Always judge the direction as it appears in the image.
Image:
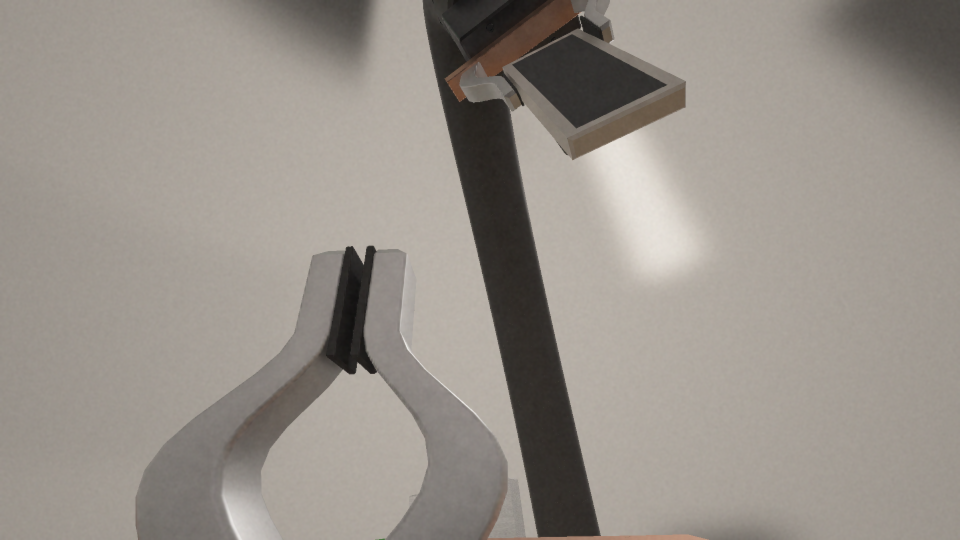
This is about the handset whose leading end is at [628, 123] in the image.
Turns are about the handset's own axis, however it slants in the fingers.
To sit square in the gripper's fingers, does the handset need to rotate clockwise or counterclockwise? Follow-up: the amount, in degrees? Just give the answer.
Counterclockwise, 9.1 deg
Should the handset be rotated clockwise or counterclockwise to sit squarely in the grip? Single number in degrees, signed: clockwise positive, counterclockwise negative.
-9.1
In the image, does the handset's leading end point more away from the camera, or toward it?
Toward
